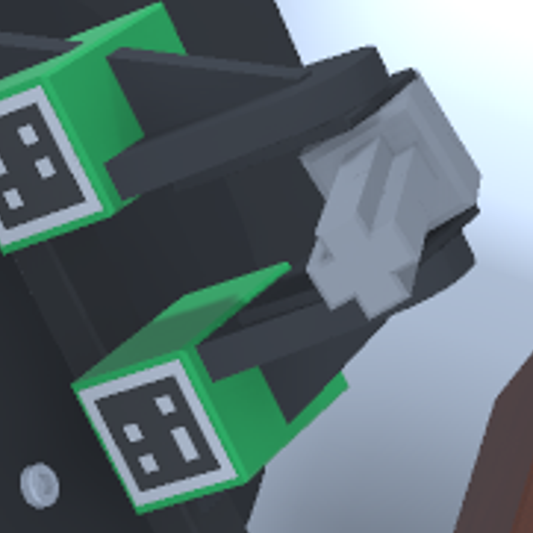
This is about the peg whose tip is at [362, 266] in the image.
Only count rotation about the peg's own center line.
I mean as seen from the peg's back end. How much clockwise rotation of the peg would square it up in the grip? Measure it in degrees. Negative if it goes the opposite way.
-6
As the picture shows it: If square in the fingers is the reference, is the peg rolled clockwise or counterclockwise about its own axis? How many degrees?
Counterclockwise, 6 degrees
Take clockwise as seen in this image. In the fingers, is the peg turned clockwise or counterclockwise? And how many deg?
Counterclockwise, 6 degrees
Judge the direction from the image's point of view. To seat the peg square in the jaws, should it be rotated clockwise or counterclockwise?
Clockwise
